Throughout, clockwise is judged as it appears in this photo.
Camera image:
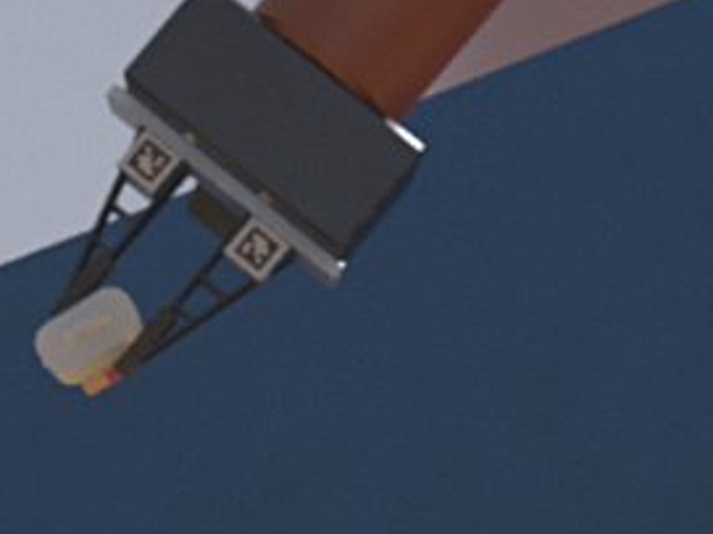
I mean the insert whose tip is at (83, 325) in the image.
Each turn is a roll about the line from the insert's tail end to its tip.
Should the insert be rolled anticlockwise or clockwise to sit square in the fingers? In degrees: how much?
Anticlockwise, 17.8°
